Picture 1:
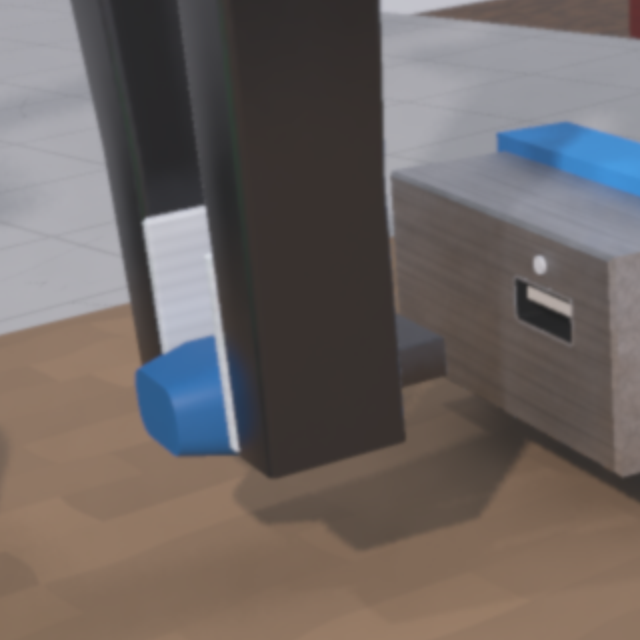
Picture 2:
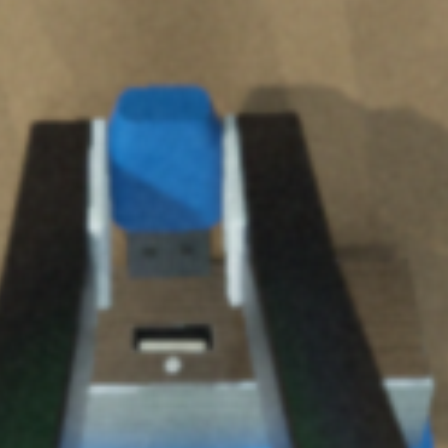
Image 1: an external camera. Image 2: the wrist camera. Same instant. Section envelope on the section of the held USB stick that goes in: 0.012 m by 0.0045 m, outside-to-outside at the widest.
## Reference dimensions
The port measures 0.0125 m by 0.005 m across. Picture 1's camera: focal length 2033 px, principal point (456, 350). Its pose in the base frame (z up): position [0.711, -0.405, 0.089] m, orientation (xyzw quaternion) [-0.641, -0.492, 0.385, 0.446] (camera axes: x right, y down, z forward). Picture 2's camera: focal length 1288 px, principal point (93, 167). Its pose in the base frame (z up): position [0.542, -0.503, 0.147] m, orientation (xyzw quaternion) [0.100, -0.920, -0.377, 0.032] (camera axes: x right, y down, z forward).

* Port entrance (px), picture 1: (543, 310)
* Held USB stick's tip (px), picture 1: (421, 342)
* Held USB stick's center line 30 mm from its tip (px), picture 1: (162, 410)
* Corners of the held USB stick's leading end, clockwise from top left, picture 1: (394, 310), (444, 336), (448, 376), (398, 348)
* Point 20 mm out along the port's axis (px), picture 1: (383, 343)
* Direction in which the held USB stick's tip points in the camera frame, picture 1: [0.88, -0.23, 0.42]
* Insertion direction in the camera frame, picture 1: [0.88, -0.19, 0.43]
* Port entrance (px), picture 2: (172, 338)
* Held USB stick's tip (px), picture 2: (168, 267)
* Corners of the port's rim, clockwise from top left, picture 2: (131, 326), (211, 324), (213, 350), (132, 351)
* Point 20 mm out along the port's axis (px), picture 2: (170, 250)
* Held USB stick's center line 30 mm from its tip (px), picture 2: (163, 107)
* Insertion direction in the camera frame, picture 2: [0.06, 0.71, 0.70]
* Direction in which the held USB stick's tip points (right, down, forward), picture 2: [0.06, 0.74, 0.66]
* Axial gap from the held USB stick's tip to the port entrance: 0.0156 m
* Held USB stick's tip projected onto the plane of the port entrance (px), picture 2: (170, 334)
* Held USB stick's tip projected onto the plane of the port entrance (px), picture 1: (544, 316)

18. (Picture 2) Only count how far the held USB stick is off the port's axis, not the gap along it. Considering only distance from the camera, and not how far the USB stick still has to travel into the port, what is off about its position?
It is too far from the camera

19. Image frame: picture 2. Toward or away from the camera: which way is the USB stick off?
Away from the camera

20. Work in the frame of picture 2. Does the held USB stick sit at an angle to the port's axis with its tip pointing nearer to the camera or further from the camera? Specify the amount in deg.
Nearer, 3°

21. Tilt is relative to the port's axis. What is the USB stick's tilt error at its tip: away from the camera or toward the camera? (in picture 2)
The tip is off by 3° toward the camera.

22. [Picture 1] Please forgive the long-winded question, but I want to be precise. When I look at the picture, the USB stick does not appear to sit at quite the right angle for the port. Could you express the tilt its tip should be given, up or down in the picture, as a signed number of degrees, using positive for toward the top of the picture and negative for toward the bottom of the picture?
-3°

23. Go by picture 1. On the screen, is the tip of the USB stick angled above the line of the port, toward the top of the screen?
Yes

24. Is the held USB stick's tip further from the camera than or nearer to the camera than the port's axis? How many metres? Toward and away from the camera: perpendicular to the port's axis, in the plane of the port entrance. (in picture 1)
0.0000 m
